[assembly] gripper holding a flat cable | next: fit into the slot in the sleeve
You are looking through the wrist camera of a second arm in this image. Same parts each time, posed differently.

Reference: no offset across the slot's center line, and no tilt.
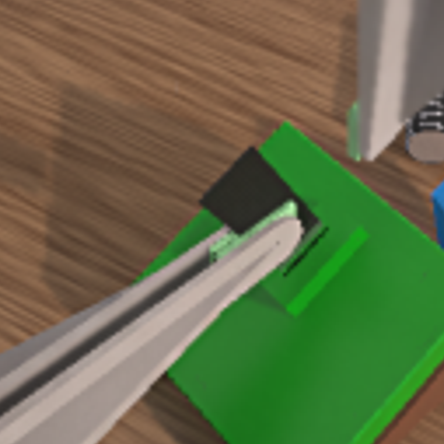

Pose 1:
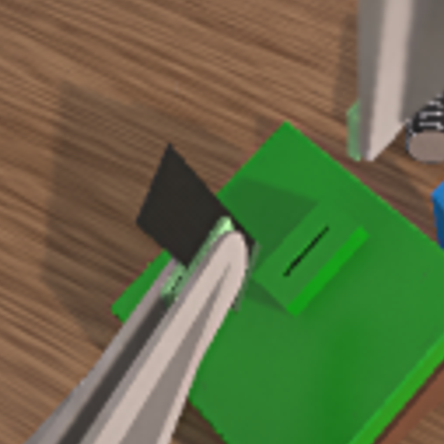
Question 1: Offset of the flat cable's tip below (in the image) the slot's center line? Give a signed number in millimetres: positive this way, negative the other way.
15.7
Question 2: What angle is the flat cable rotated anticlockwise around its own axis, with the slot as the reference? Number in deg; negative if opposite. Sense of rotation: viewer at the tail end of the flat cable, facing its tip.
29.1
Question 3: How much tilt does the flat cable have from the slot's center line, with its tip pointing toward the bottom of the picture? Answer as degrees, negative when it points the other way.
4.4

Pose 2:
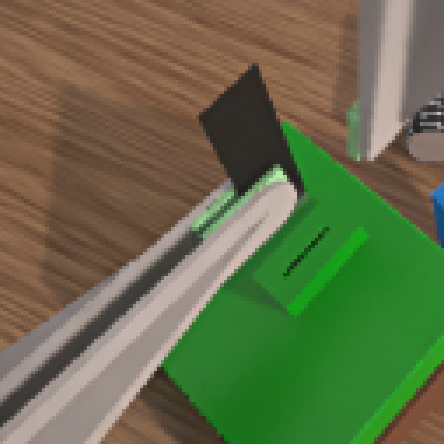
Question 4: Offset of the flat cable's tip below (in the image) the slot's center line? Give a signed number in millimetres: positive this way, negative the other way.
-2.4
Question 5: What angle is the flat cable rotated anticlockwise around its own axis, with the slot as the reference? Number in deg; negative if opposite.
5.1
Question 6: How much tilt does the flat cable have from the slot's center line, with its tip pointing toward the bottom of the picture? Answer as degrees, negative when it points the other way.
10.7

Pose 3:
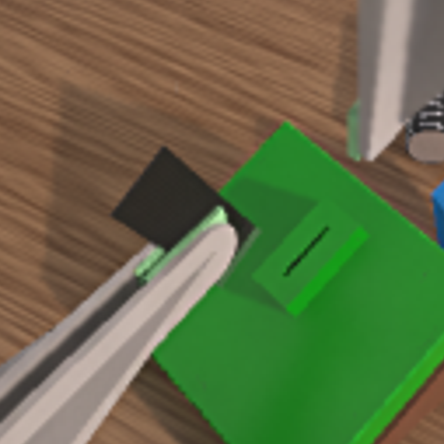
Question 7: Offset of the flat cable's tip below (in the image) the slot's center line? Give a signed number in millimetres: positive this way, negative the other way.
8.9
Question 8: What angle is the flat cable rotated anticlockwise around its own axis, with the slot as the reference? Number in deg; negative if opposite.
8.5
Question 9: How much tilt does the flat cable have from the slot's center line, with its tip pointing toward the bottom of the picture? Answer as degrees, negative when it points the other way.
0.0

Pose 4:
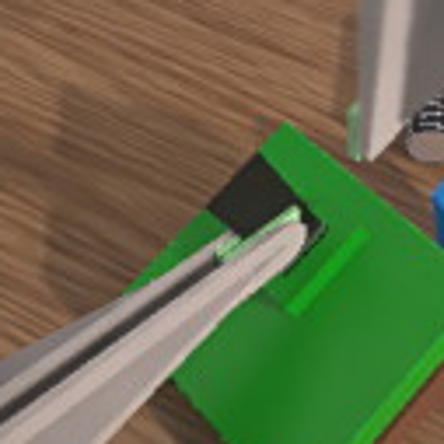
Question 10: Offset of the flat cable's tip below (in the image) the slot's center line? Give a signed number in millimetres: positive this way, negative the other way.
0.0
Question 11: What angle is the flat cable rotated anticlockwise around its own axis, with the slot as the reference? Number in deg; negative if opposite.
0.0
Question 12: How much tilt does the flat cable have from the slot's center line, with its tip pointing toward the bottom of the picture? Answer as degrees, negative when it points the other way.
-0.2

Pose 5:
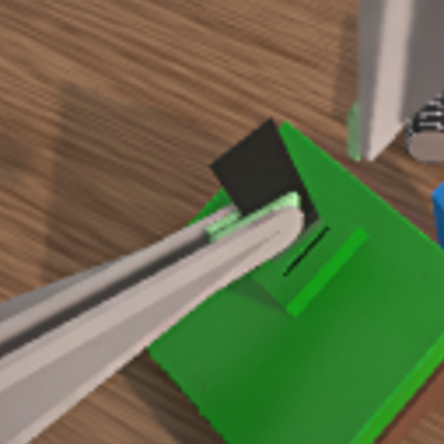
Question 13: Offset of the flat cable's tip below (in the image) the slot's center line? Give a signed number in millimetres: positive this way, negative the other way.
-0.1
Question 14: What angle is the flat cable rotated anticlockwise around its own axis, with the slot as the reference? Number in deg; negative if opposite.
-5.7
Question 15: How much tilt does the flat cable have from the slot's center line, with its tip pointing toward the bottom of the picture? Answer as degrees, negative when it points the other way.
5.9

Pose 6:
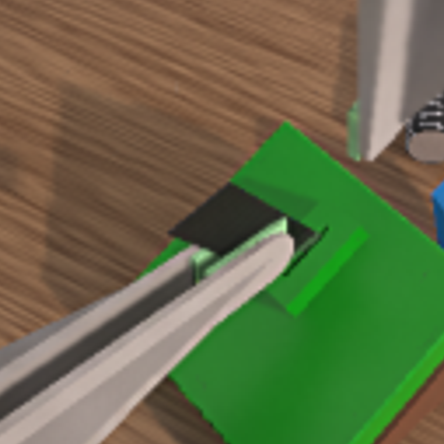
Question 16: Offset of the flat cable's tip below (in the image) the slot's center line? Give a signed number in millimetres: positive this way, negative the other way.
4.4
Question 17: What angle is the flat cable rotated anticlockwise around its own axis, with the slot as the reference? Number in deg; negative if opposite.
-12.4
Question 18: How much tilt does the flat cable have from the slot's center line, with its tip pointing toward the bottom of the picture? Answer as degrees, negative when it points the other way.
-5.9

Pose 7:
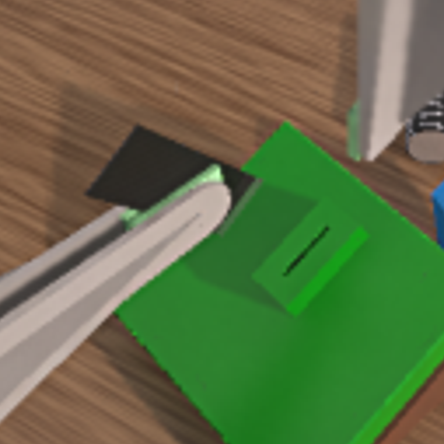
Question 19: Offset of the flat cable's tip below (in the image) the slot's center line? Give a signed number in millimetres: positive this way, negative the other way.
-3.4
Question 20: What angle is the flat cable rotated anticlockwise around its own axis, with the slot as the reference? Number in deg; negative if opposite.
1.0
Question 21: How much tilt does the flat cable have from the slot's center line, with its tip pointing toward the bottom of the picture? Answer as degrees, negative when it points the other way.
-9.2
